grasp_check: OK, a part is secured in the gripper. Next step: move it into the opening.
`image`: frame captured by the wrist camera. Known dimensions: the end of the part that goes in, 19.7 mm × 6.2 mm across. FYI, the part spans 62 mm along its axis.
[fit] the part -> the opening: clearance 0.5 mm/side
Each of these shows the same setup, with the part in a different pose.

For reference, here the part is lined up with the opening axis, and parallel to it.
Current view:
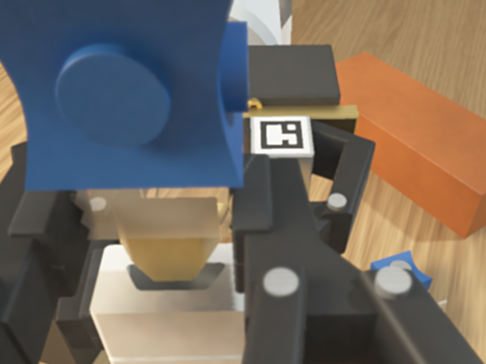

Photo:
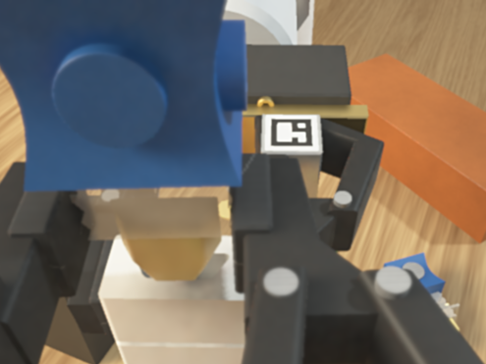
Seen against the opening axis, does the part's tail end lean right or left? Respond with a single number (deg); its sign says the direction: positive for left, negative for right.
1
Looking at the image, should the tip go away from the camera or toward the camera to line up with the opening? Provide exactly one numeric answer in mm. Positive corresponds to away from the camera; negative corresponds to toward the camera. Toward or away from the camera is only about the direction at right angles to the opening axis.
4.2
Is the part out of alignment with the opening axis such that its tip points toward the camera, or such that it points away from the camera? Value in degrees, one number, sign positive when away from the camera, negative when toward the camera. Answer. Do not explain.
0
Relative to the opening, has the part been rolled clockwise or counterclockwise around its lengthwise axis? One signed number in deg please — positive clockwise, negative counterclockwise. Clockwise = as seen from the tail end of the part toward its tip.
-2
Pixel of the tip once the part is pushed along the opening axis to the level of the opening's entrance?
[177, 281]

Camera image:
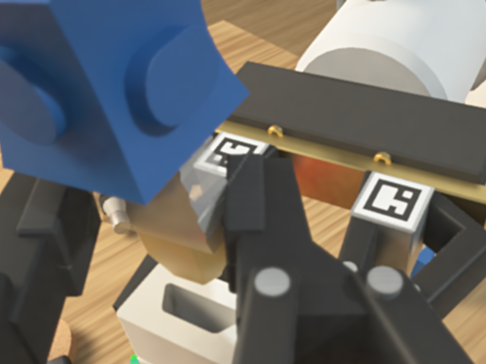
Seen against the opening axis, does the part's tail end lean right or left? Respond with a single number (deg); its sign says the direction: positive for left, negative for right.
6
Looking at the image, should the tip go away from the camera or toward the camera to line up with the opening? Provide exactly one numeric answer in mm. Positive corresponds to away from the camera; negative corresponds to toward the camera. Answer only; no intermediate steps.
-1.5
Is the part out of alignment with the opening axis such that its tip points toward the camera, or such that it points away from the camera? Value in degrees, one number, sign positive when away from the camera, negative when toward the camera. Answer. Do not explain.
-3
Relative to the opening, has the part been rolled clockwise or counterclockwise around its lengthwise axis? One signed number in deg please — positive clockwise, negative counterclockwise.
0
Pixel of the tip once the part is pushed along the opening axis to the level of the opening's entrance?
[200, 302]

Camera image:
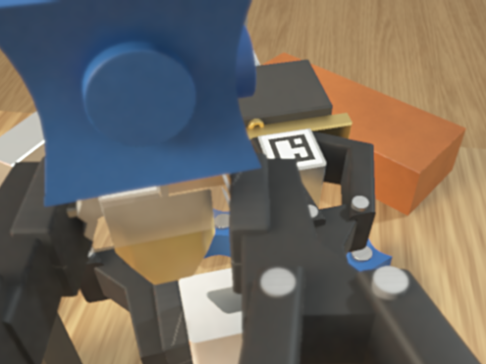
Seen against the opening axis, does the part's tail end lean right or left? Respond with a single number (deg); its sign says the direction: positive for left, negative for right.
0
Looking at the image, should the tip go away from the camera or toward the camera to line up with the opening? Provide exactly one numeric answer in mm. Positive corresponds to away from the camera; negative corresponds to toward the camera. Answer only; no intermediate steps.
0.6
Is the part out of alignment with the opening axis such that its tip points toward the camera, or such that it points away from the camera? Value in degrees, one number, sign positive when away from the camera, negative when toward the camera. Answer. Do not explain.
0
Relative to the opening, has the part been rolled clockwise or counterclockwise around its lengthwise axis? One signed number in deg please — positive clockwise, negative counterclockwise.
-2
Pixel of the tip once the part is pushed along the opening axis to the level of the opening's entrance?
[178, 306]
